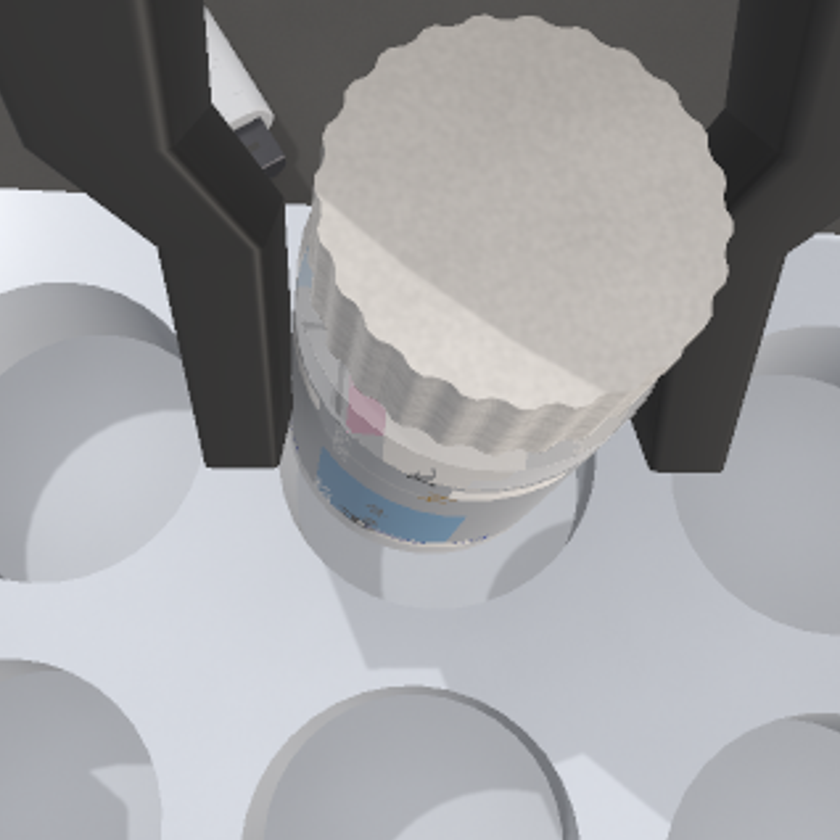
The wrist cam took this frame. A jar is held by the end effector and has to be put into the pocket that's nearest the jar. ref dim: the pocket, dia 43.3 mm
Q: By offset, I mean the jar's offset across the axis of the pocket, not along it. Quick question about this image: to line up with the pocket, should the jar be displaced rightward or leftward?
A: It should be displaced rightward.

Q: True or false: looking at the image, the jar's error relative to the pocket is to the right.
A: False

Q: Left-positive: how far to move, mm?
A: -1.6 mm

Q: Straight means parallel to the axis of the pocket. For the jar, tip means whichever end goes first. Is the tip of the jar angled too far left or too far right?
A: Too far left
